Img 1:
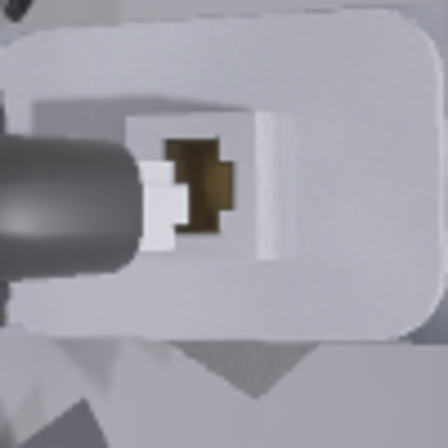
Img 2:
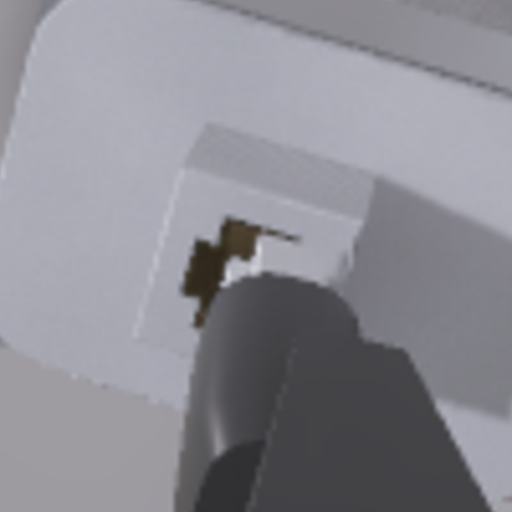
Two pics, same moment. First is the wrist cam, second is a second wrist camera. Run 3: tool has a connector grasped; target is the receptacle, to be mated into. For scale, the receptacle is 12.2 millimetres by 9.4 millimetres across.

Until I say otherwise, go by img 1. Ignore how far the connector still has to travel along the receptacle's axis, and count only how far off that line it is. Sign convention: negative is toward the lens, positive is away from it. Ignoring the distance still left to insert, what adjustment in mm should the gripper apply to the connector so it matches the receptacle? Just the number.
-3.5
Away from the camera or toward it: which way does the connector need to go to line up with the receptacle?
toward
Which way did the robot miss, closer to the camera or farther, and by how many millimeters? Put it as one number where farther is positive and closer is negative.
+3.5 mm
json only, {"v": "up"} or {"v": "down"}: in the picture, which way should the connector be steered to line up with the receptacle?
{"v": "up"}
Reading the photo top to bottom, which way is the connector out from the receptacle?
Toward the bottom
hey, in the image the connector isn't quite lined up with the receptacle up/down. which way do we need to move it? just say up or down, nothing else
up
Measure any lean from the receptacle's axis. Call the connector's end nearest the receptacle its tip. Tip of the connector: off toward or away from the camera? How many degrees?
Toward, 6°
